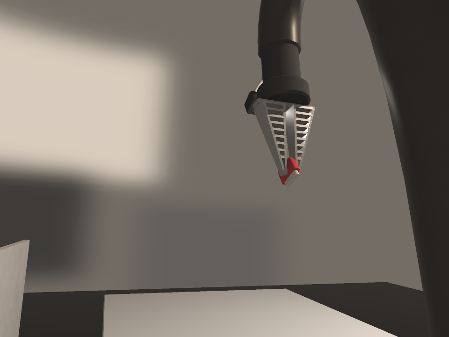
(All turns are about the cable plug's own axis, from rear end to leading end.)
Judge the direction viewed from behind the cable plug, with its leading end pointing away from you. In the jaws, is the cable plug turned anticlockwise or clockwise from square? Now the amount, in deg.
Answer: Anticlockwise, 10.8°
